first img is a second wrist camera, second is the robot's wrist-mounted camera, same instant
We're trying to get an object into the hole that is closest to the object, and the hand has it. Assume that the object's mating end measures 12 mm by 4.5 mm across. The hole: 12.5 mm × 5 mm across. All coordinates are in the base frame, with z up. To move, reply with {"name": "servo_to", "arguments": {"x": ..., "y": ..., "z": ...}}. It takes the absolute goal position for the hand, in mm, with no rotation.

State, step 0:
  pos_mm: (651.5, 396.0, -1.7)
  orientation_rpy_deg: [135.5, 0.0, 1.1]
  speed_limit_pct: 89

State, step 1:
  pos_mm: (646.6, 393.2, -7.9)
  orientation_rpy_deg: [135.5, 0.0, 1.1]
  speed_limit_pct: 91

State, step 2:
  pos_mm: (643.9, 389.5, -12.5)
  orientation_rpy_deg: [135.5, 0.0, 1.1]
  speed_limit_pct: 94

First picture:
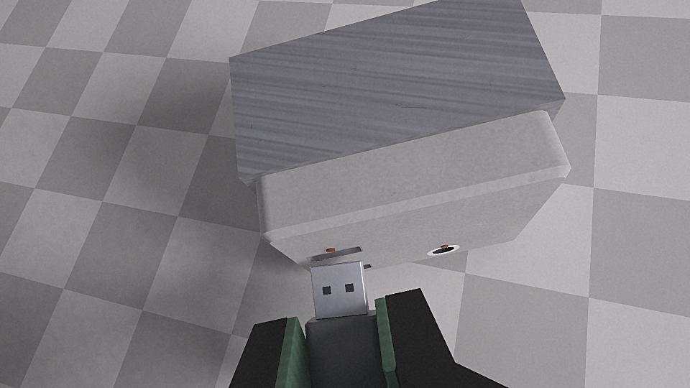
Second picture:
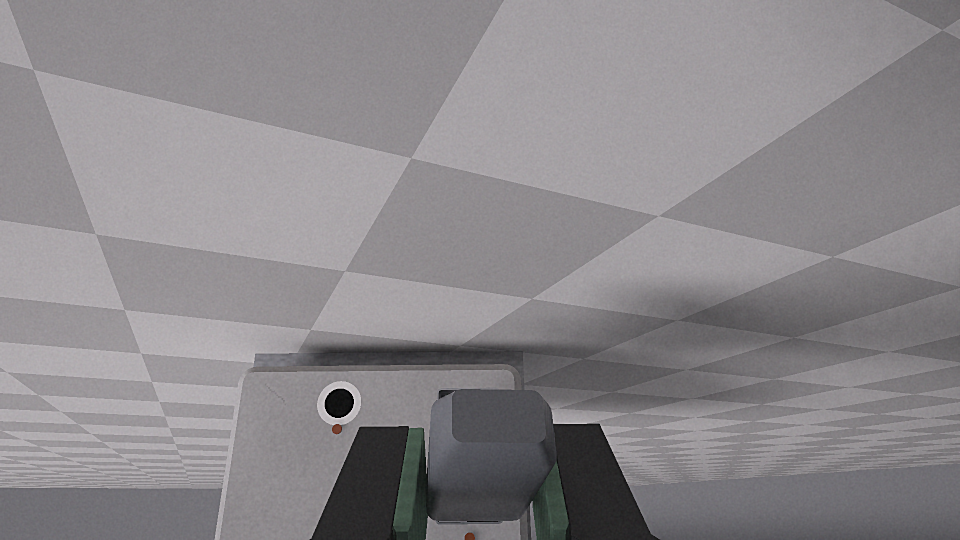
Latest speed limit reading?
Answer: 94%

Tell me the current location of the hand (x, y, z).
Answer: (643.9, 389.5, -12.5)

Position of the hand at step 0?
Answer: (651.5, 396.0, -1.7)

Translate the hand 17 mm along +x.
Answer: {"name": "servo_to", "arguments": {"x": 660.9, "y": 389.5, "z": -12.5}}
